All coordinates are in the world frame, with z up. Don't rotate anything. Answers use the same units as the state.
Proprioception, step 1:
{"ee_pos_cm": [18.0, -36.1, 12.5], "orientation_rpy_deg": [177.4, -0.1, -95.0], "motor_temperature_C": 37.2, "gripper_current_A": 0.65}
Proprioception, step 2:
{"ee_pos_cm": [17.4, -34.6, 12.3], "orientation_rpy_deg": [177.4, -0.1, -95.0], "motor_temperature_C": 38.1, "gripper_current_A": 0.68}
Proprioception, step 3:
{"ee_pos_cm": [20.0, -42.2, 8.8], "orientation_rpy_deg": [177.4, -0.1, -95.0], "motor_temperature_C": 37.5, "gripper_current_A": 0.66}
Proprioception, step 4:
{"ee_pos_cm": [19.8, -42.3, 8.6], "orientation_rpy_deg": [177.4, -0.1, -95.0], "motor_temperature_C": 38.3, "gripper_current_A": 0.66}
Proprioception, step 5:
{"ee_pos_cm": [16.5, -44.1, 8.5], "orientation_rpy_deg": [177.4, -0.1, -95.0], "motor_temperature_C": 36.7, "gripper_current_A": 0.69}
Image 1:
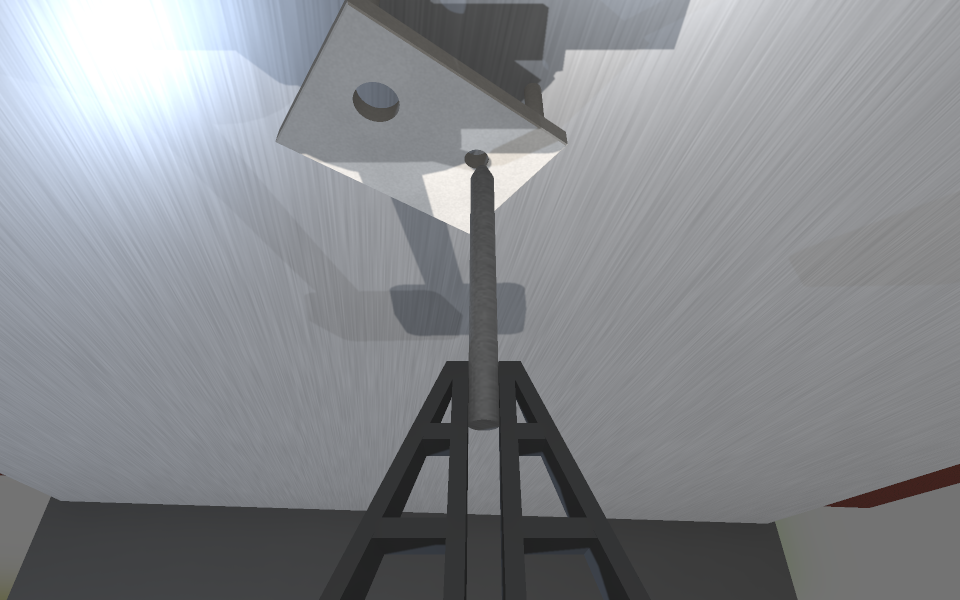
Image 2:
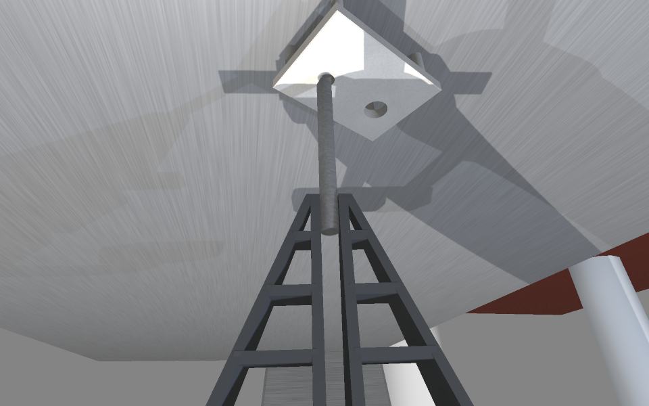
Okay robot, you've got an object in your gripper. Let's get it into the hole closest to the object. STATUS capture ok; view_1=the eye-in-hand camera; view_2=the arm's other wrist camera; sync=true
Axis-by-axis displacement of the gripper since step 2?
[-0.9, -9.5, -3.8]
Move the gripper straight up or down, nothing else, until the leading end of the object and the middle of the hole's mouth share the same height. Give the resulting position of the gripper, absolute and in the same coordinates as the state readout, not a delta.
[16.5, -44.1, 8.3]
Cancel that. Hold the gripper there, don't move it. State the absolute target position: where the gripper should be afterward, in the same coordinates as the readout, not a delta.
[16.5, -44.1, 8.5]
